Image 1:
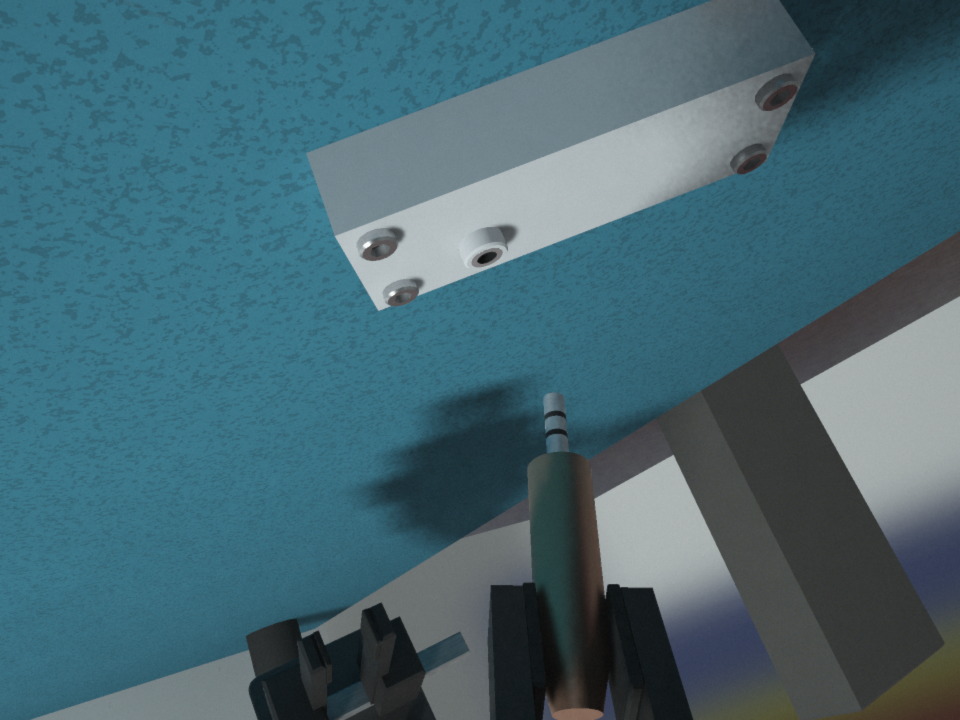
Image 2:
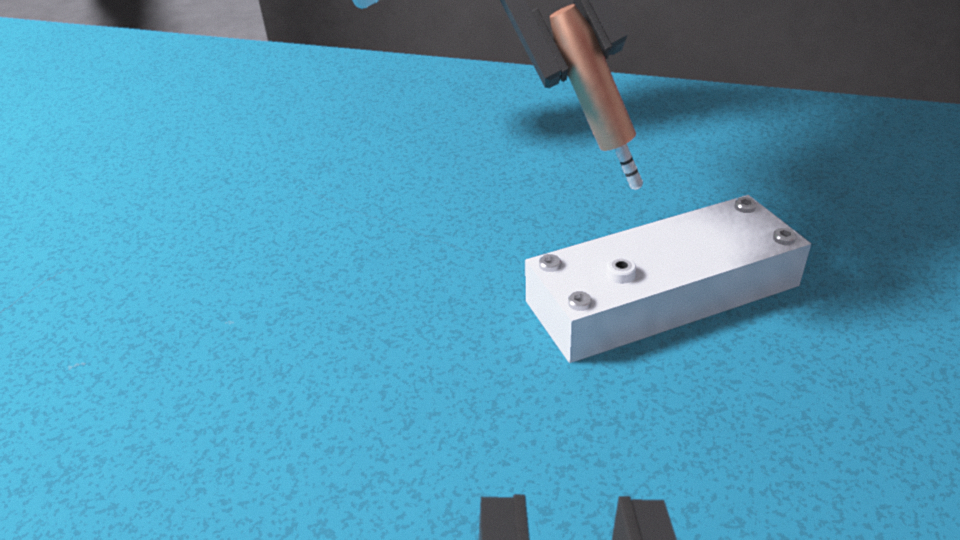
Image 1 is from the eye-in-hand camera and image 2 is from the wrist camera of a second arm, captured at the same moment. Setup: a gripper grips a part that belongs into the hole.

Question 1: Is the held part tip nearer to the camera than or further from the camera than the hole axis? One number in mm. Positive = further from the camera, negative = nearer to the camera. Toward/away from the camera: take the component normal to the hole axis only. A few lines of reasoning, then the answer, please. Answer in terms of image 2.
Image 2: tip at (637, 186), hole at (621, 265)
Image 1: tip at (553, 396), hole at (487, 257)
Let g be the gap along the axis, d the offset away from image 2's camera, and s the offset to the right in image 2
s ≈ 2.3 mm
In image 2 it looks 21.0 mm out along the axis: 0.78 g + 0.62 d = 21.0
In image 1 it looks 25.6 mm out along the axis: 0.89 g - 0.35 d + 0.29 s = 25.6
Solving: g = 27.7 mm, d = -0.9 mm
Answer: -0.9
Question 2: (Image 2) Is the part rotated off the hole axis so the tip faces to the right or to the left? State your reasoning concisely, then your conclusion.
Tip at (637, 186)
30 mm back along its center line: (593, 85)
If it were straight, that would be at (648, 81)
The difference has a component of 54.4 px to the left
At about 4.13 px/mm, that's 54.4 / 4.13 = 13.2 mm
Its back end leans asin(13.2 / 30) = 26° that way, so its tip points to the right
Answer: right
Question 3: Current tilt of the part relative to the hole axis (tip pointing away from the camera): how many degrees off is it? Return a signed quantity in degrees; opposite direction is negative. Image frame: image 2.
-7
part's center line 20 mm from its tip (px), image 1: (561, 503)
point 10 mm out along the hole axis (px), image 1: (507, 305)
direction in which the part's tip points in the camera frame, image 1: [0.00, -0.78, 0.63]
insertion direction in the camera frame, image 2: [0.05, 0.78, 0.63]
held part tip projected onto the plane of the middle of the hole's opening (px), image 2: (629, 267)
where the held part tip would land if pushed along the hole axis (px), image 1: (495, 260)
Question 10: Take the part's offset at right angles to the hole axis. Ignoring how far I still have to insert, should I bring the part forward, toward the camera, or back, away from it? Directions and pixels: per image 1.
I should bring it forward.
